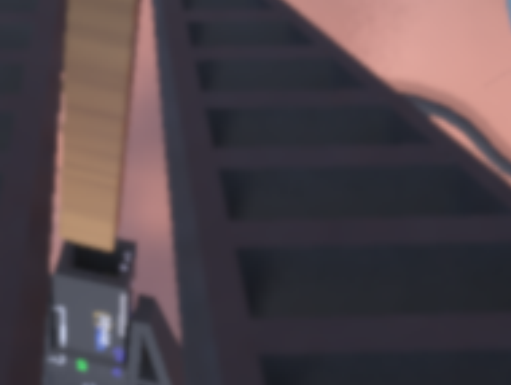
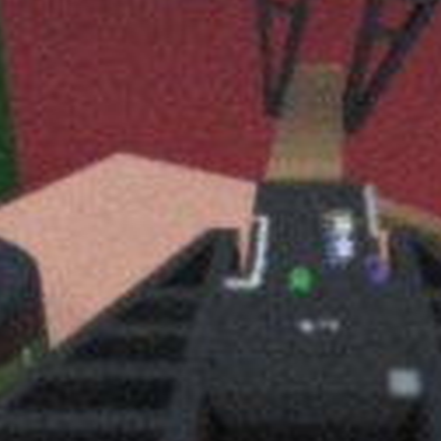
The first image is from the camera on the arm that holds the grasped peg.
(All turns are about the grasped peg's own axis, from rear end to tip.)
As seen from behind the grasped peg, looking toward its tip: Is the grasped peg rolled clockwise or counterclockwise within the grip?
clockwise
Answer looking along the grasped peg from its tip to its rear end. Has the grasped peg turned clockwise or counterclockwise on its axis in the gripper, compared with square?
counterclockwise
